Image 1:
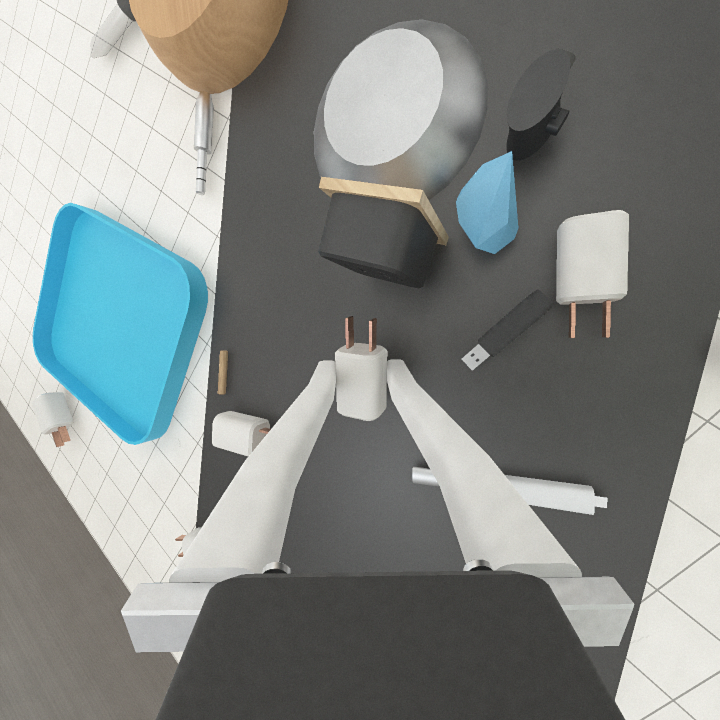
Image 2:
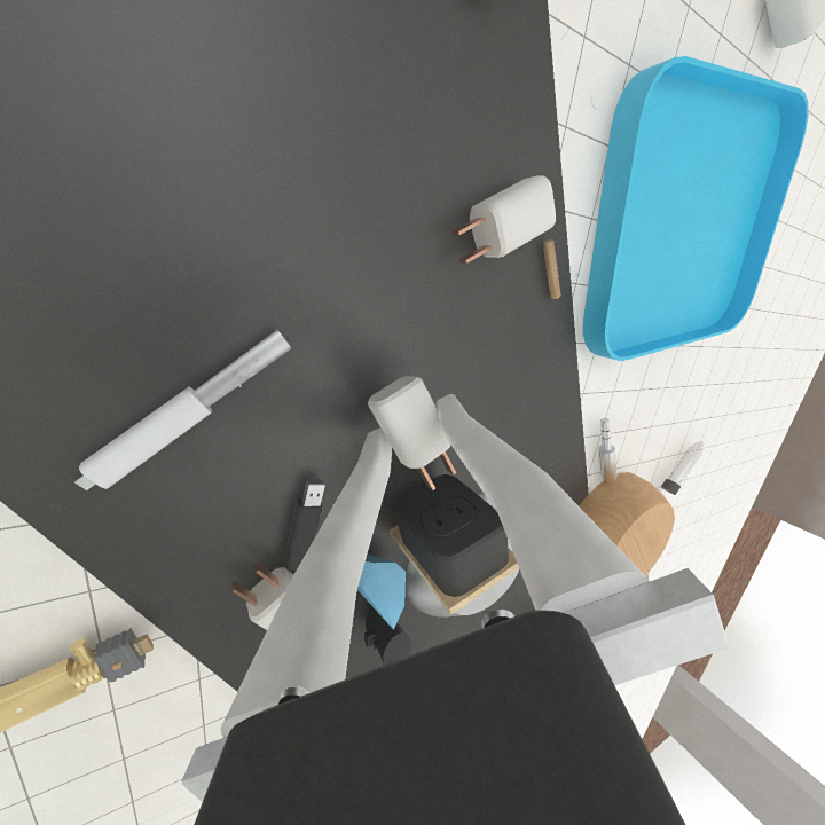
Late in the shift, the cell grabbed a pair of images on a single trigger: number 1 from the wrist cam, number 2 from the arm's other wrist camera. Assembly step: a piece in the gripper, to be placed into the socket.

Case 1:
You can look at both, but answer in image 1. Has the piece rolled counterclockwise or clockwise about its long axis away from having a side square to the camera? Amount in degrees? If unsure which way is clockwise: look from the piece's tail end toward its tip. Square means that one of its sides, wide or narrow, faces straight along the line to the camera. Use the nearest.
Counterclockwise, 25 degrees

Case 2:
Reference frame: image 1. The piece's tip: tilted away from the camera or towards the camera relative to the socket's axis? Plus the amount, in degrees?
Towards, 10 degrees

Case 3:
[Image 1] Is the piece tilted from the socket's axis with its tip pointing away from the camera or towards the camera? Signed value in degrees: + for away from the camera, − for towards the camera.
-10

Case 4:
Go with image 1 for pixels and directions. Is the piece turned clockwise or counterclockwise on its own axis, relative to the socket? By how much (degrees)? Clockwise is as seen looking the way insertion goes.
Clockwise, 1 degree

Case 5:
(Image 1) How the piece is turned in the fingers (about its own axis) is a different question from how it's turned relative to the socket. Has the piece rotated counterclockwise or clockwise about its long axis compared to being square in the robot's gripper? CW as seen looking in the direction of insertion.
Counterclockwise

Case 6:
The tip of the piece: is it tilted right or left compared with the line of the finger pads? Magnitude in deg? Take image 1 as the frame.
0 degrees
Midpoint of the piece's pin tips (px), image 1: [360, 318]
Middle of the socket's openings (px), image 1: [373, 272]
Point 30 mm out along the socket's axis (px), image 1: [357, 333]
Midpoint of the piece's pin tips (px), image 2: [442, 480]
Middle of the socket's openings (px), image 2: [447, 515]
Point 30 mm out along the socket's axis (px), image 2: [439, 467]
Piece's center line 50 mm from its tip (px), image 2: [393, 391]
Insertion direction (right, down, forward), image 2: [0.18, 0.86, 0.47]
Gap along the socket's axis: 22 mm
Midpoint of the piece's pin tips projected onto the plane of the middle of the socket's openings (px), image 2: [448, 514]
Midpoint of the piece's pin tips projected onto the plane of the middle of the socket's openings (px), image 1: [373, 272]

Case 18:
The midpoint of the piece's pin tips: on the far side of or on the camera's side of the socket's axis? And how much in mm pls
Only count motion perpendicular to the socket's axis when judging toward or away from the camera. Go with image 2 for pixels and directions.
0 mm
